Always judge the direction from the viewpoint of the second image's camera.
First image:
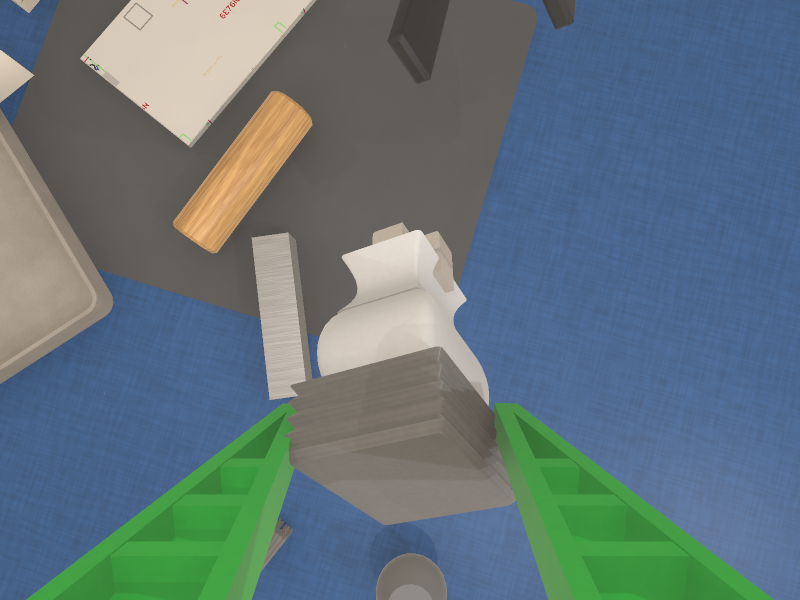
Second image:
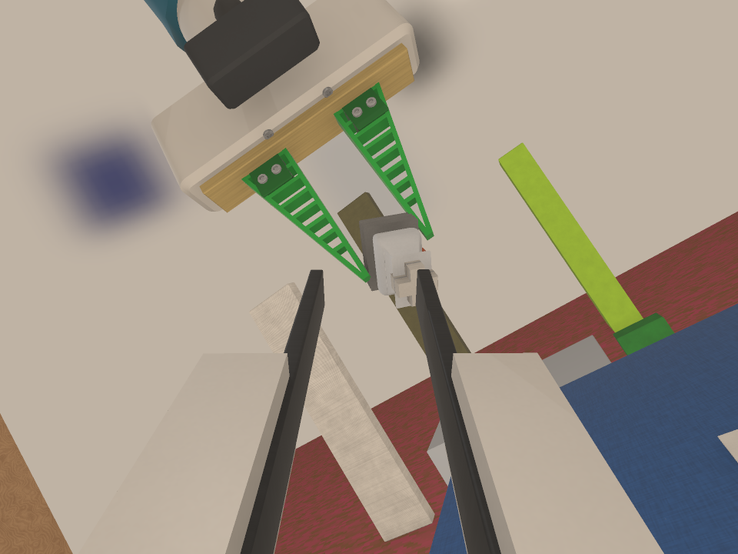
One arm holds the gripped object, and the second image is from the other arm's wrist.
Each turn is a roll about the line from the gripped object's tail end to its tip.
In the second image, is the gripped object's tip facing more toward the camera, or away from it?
toward
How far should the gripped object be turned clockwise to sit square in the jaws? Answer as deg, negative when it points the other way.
-26
